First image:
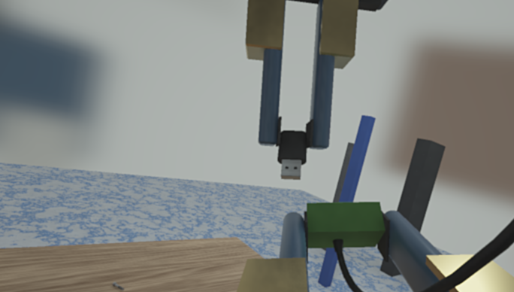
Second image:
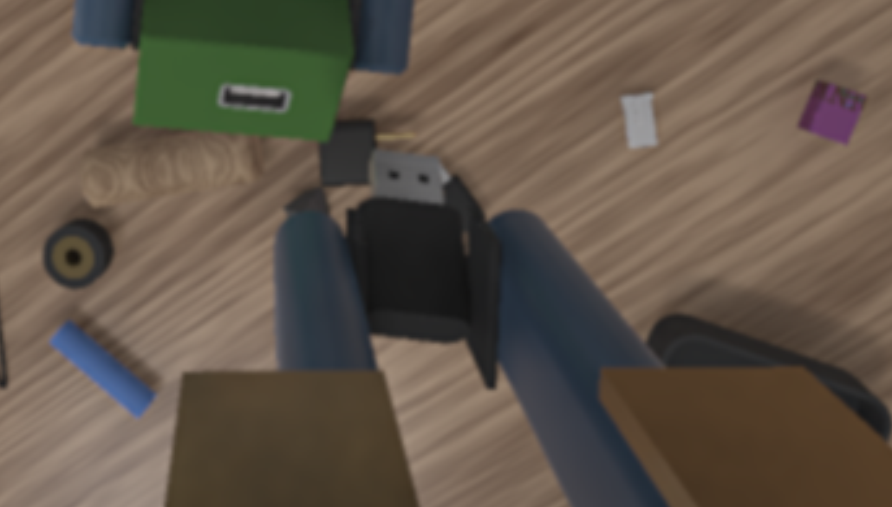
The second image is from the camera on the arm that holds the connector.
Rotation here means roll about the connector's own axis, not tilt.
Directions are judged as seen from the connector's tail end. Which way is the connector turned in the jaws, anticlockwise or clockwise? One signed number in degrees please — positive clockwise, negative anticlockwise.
8
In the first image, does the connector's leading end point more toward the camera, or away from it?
toward
